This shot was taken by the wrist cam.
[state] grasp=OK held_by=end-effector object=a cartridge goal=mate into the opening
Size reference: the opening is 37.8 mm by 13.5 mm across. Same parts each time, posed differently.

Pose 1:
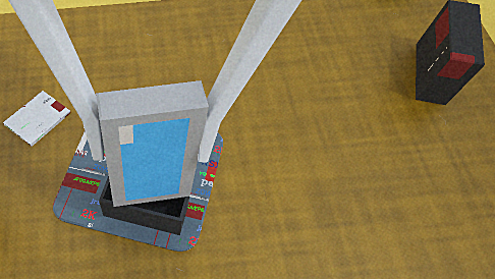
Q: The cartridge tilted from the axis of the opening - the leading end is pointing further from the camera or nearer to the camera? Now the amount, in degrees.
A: nearer, 0.5 deg
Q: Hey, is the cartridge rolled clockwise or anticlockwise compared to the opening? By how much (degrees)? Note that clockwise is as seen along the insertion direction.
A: anticlockwise, 25.5 deg
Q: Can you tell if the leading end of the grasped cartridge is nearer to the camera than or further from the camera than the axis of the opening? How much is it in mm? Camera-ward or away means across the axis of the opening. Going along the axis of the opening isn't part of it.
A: further, 1 mm
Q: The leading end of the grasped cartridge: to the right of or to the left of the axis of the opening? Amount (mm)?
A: right, 3 mm

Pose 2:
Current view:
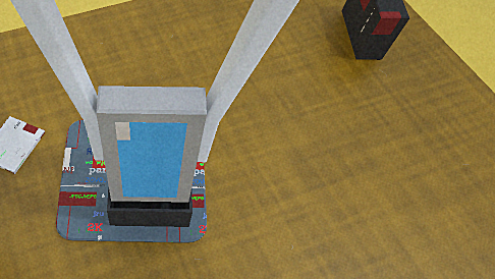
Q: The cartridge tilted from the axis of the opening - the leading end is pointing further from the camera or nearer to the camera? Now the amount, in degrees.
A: 0.0 deg
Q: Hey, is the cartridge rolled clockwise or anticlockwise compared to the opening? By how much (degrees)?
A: 0.0 deg
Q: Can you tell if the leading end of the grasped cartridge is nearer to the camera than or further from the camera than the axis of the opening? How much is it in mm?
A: 0 mm
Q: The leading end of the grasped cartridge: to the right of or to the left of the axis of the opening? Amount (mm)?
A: 0 mm

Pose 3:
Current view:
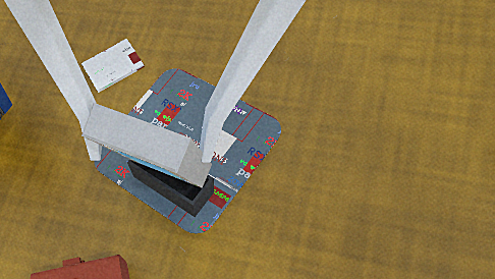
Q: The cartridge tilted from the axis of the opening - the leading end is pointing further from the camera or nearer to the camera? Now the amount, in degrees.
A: further, 17.7 deg
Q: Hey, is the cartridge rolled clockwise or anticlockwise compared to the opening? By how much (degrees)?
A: anticlockwise, 11.3 deg
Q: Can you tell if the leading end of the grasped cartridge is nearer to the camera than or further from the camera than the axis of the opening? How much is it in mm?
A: further, 1 mm
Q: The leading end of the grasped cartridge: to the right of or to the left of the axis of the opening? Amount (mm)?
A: right, 2 mm

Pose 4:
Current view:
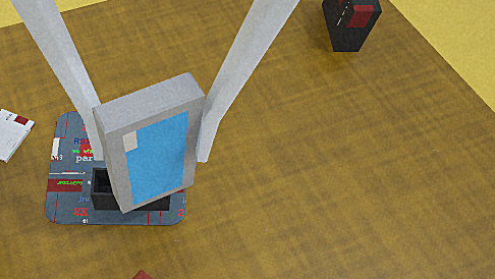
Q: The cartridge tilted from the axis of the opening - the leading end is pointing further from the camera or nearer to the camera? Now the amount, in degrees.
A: further, 0.9 deg
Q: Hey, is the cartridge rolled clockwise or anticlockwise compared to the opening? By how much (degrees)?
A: anticlockwise, 24.9 deg
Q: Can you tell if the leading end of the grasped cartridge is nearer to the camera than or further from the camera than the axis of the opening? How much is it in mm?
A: nearer, 13 mm
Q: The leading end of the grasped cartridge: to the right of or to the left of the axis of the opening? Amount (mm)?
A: right, 11 mm

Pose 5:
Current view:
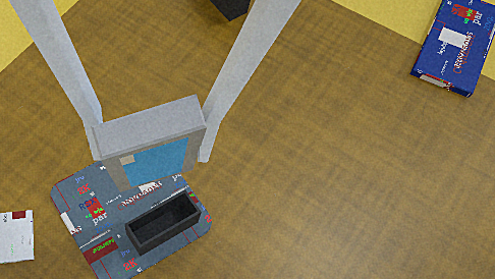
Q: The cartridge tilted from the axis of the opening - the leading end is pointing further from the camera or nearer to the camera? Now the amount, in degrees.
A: further, 16.0 deg
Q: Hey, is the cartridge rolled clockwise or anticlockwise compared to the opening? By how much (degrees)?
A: clockwise, 15.0 deg
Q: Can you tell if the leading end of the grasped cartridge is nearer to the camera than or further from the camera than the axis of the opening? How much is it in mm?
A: further, 9 mm
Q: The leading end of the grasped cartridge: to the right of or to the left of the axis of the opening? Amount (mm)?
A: left, 6 mm

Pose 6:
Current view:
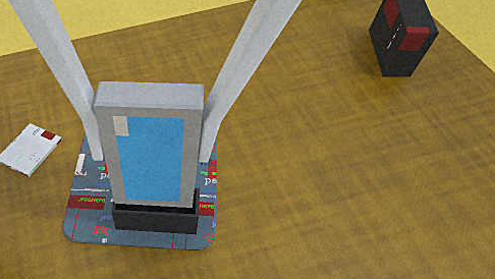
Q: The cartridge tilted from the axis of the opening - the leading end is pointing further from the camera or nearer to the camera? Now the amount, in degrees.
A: further, 0.1 deg
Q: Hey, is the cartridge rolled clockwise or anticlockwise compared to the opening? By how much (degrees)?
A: 0.0 deg
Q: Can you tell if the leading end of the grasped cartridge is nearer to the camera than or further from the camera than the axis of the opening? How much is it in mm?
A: 0 mm
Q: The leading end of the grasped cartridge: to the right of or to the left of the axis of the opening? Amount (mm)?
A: left, 1 mm

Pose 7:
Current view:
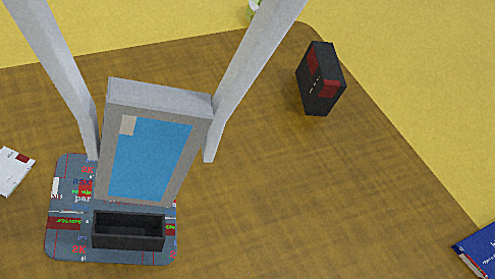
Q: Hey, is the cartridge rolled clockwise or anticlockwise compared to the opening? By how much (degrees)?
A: 0.0 deg
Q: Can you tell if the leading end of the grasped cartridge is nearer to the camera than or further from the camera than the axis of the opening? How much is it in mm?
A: nearer, 3 mm

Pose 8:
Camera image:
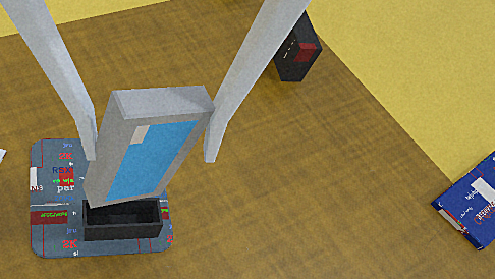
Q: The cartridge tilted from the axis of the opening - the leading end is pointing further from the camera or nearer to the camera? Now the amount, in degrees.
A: nearer, 2.1 deg
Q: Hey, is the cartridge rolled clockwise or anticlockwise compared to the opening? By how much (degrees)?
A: anticlockwise, 14.8 deg
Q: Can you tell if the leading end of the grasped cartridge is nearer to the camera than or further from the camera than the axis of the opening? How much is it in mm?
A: nearer, 1 mm
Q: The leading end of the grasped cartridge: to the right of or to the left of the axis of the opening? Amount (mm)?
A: left, 2 mm
